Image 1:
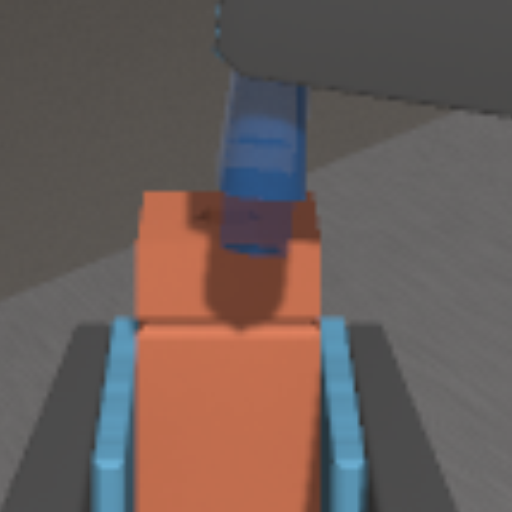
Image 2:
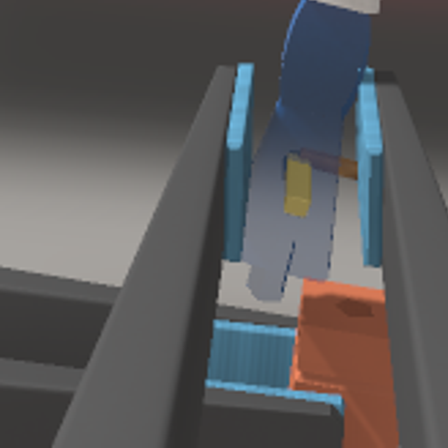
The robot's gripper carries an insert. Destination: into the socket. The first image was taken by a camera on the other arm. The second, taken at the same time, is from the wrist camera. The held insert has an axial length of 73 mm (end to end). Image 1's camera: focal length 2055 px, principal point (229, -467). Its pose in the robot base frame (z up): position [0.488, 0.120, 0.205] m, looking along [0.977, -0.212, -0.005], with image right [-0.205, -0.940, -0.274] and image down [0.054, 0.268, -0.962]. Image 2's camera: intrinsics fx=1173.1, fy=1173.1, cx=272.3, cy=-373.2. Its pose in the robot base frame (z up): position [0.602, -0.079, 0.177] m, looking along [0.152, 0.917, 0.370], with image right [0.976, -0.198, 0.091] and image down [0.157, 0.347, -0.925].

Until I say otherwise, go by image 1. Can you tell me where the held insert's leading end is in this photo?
(253, 249)
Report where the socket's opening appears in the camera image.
(229, 215)
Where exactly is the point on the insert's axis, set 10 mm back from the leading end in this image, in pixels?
(265, 111)
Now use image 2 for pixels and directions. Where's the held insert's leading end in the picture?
(265, 292)
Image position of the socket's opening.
(354, 308)
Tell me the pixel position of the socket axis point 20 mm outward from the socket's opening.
(374, 158)
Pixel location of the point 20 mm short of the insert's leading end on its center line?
(300, 150)
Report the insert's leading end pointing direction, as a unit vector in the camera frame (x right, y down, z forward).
[-0.24, 0.97, 0.00]
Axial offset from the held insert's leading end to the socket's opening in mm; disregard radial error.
0.9 mm
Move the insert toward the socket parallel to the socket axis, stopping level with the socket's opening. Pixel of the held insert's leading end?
(264, 299)
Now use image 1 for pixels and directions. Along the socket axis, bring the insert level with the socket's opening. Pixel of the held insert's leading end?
(253, 262)
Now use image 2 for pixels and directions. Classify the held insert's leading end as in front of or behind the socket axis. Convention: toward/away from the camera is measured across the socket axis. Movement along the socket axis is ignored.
in front
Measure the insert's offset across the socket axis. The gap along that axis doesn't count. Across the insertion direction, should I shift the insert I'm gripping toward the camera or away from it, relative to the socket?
I should shift it away from the camera.
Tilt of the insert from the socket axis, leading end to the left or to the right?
left
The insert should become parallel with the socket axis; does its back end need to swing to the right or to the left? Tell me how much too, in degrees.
6° left
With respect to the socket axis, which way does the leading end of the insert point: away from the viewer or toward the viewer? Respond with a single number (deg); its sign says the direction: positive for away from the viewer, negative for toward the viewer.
+5
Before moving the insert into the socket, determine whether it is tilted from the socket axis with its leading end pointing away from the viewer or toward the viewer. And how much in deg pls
5° away
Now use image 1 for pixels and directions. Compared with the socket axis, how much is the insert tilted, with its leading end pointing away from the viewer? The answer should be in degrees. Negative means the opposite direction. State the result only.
-6
